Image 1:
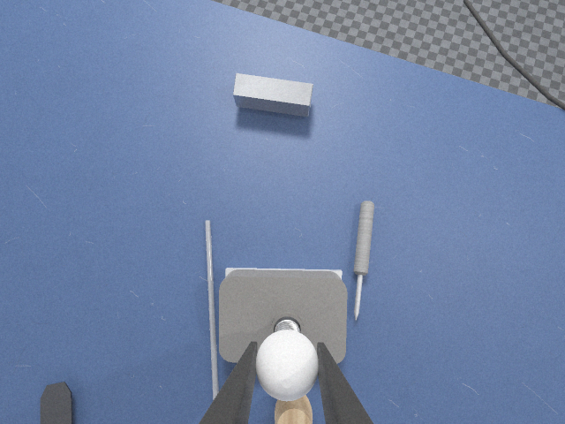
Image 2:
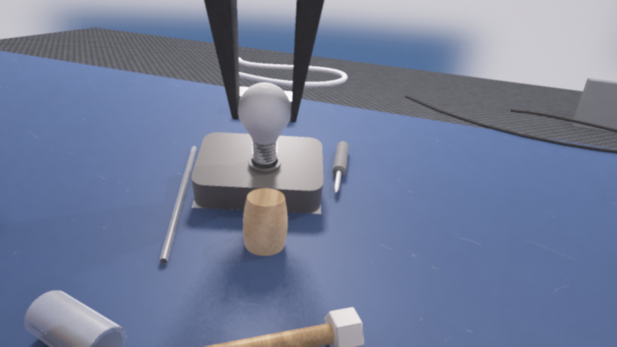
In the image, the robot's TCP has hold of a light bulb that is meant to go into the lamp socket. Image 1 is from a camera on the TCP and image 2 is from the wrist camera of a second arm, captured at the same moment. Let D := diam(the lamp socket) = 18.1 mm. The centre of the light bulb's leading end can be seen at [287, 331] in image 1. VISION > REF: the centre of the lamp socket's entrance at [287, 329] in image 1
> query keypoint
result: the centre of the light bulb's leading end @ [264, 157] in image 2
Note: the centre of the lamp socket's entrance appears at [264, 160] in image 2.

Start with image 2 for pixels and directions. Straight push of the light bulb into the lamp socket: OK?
Yes. It's lined up and straight, so slide it straight in.
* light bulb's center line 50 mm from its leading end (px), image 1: [286, 378]
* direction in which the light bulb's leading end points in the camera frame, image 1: [0.02, -0.04, 1.00]
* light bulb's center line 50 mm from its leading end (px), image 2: [264, 91]
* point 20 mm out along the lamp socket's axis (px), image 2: [264, 136]
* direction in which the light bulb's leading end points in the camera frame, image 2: [-0.07, 0.77, 0.64]
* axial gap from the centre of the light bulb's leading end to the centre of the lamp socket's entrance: 2.6 mm
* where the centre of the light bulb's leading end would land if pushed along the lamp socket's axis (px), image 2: [264, 160]
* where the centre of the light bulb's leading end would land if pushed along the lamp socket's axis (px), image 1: [287, 329]
